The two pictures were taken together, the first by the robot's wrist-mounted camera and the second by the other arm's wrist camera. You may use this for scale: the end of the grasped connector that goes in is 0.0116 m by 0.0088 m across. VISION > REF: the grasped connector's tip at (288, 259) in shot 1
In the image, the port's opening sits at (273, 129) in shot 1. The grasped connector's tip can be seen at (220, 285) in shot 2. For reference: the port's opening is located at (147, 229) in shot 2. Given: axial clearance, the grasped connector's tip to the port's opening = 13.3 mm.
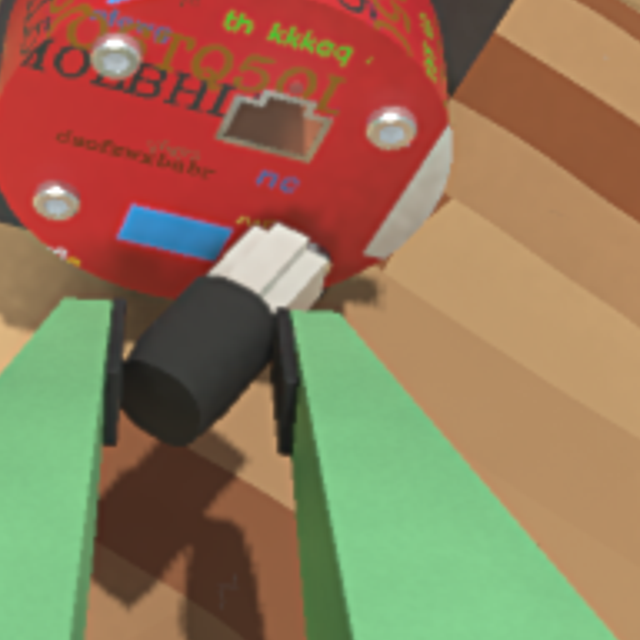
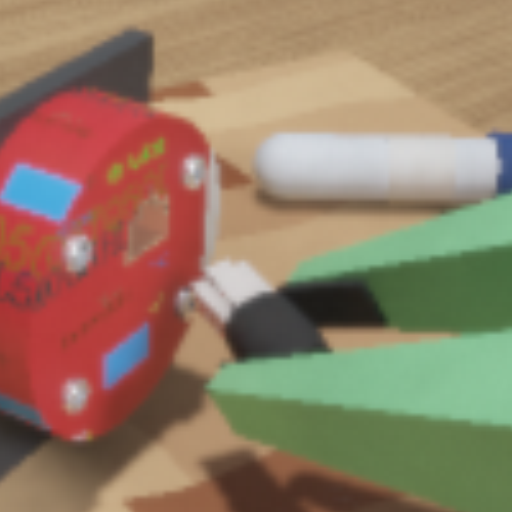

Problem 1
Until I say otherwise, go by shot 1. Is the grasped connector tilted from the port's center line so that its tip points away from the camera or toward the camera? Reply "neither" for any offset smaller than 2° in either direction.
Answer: away
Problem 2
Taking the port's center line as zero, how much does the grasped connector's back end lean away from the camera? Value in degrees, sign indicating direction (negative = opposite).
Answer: -13
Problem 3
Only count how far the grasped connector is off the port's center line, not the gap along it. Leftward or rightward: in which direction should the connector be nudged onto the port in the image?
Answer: Leftward
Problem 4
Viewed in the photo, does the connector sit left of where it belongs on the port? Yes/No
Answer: No
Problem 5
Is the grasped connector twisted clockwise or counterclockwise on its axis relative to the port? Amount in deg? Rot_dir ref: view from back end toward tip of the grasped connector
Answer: counterclockwise, 16°
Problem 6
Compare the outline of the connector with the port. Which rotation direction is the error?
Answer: Counterclockwise
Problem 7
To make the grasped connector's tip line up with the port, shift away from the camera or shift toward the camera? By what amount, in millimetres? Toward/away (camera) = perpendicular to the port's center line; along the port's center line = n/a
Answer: toward, 12.6 mm
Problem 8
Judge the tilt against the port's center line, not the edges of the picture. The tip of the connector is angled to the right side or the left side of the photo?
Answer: It is angled to the right side.
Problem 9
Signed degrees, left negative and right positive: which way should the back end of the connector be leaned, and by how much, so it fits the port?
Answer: +29°
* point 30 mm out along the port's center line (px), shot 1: (273, 297)
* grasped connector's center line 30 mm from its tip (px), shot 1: (174, 384)
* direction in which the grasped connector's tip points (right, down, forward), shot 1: [0.56, -0.52, 0.65]
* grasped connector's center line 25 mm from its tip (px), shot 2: (282, 351)
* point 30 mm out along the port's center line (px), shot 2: (283, 277)
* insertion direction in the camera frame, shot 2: [-0.85, -0.30, 0.43]
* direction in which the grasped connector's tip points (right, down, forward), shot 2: [-0.45, -0.47, 0.76]
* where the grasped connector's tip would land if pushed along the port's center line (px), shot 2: (163, 264)
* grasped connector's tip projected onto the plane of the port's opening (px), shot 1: (287, 189)
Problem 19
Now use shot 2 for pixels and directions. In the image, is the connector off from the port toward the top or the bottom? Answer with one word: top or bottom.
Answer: bottom
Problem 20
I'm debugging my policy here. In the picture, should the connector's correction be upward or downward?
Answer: Upward
